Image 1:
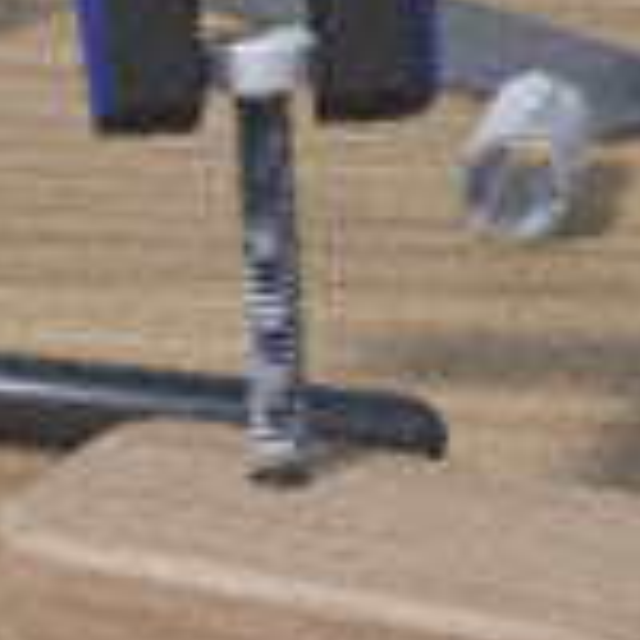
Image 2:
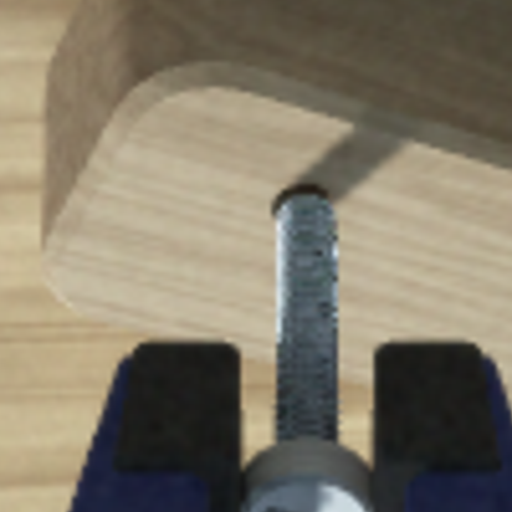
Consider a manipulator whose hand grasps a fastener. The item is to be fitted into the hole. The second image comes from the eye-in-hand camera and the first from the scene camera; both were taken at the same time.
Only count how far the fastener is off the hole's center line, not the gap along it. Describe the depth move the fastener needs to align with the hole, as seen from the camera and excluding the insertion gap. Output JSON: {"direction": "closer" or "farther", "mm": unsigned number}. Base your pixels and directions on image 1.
{"direction": "closer", "mm": 1.3}

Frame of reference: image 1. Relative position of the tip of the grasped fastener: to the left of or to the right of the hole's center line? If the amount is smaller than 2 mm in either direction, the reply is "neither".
neither

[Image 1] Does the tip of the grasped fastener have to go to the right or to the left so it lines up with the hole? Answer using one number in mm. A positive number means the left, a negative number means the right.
0.2

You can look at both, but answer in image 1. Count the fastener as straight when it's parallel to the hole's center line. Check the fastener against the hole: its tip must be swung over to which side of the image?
Left

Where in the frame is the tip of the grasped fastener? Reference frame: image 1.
(282, 450)

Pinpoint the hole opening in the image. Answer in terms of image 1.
(279, 478)

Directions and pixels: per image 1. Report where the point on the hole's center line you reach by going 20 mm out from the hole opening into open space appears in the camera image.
(285, 277)

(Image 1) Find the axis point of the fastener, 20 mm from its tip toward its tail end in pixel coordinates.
(270, 245)

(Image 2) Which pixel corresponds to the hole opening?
(302, 206)

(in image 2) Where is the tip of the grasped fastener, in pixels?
(307, 214)

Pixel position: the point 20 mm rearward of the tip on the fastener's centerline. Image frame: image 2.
(307, 354)

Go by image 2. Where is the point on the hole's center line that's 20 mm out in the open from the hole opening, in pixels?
(319, 357)

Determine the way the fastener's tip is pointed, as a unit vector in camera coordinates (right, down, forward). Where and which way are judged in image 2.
[0.00, -0.67, 0.75]

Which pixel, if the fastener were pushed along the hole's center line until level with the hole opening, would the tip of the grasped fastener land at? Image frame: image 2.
(305, 197)

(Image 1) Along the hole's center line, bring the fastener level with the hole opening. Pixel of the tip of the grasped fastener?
(281, 474)
